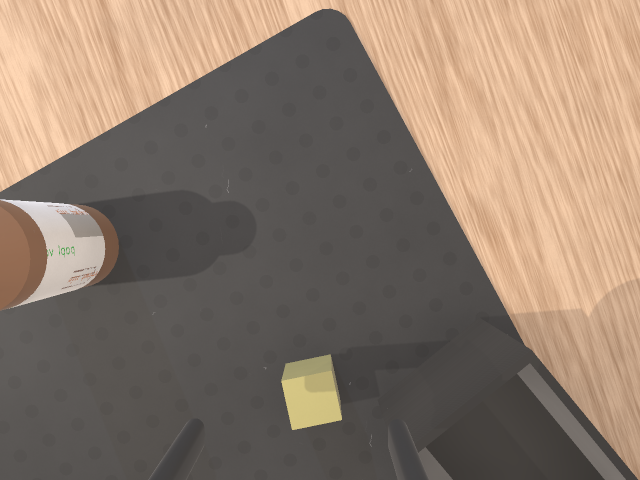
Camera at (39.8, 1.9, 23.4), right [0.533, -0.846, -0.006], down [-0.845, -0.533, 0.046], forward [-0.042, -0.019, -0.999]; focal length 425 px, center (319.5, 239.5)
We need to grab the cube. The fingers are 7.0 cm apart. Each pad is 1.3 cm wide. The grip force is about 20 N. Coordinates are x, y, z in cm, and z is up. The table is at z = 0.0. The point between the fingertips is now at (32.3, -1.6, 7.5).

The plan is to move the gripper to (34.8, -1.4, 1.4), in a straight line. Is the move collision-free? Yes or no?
Yes

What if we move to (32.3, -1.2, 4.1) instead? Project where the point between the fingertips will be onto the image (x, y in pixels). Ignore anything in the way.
(291, 393)

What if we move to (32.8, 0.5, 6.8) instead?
(258, 388)

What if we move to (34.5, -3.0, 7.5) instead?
(356, 406)

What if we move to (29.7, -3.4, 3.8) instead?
(303, 460)
